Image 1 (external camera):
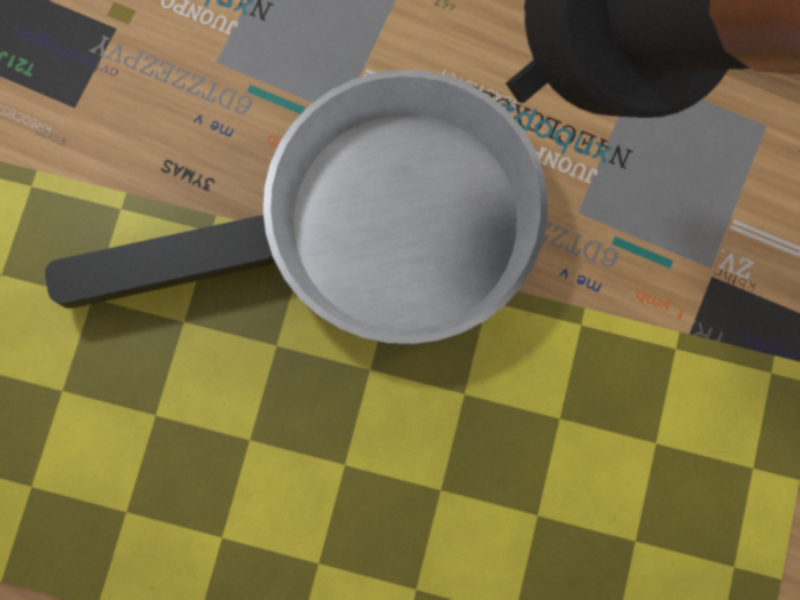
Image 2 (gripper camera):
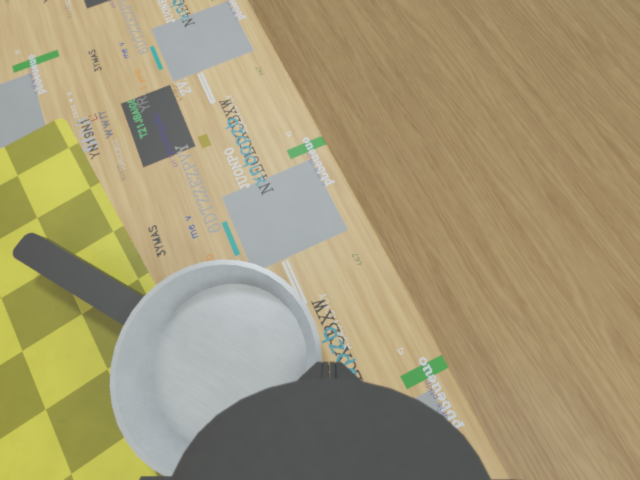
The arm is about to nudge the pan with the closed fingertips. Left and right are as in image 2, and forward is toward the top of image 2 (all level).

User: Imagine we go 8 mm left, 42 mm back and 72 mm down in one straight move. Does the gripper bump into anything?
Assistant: No
